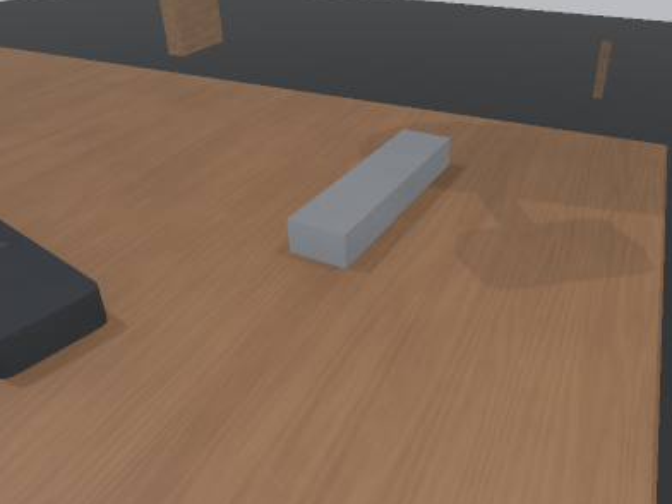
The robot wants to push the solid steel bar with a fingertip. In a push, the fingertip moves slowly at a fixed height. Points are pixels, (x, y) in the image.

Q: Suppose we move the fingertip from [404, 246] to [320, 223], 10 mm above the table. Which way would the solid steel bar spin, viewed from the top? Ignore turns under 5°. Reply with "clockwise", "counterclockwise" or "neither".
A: clockwise

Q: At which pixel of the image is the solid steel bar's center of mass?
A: [379, 188]
